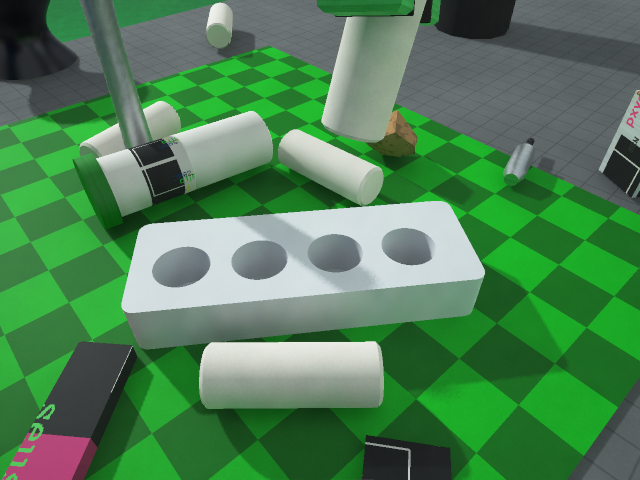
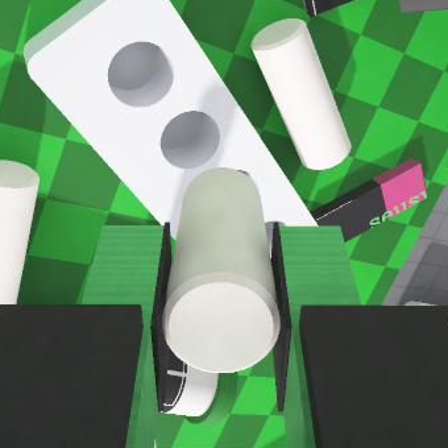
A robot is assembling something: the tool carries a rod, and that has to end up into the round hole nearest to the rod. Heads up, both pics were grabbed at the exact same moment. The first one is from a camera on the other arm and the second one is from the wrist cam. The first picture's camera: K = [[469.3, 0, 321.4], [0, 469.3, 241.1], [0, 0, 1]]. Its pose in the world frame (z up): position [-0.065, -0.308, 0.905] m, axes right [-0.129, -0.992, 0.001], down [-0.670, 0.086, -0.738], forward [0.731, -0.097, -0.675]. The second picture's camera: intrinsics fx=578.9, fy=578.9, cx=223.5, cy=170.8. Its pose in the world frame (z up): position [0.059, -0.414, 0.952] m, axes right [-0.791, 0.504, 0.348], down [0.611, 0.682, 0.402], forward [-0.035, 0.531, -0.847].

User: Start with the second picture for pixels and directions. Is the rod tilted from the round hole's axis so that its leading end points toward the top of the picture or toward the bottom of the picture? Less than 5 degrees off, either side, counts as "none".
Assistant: down

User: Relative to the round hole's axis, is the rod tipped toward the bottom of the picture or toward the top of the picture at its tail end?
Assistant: up

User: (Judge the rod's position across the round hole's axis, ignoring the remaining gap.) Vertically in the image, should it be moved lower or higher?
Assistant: Lower

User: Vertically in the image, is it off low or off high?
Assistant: High

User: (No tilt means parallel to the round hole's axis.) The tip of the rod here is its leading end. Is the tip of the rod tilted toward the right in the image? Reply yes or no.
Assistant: yes

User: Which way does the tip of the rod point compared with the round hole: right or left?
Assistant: Right

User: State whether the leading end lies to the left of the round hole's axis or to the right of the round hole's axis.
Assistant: left

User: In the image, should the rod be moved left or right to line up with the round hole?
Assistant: Right

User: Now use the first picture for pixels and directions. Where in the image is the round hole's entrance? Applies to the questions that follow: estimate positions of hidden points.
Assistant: (335, 252)

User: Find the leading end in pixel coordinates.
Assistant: (351, 132)

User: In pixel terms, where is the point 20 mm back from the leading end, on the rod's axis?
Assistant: (370, 63)

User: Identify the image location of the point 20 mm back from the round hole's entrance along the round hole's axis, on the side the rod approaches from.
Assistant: (336, 208)

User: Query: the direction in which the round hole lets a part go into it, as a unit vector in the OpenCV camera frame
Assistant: [0.00, 0.74, 0.68]

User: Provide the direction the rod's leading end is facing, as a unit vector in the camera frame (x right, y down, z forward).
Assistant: [-0.24, 0.87, 0.43]

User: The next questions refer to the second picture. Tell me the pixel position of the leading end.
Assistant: (222, 202)

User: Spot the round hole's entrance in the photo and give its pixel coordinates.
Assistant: (190, 140)

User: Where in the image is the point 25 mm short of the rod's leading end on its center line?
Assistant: (221, 249)

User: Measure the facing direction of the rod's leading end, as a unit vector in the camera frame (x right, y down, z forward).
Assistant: [0.00, -0.33, 0.94]

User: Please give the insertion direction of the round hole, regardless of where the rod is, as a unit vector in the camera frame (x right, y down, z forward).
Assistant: [-0.35, -0.40, 0.85]

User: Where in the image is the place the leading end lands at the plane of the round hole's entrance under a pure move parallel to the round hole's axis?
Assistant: (172, 138)

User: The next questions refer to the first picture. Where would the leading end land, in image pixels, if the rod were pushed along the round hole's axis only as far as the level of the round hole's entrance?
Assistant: (346, 243)
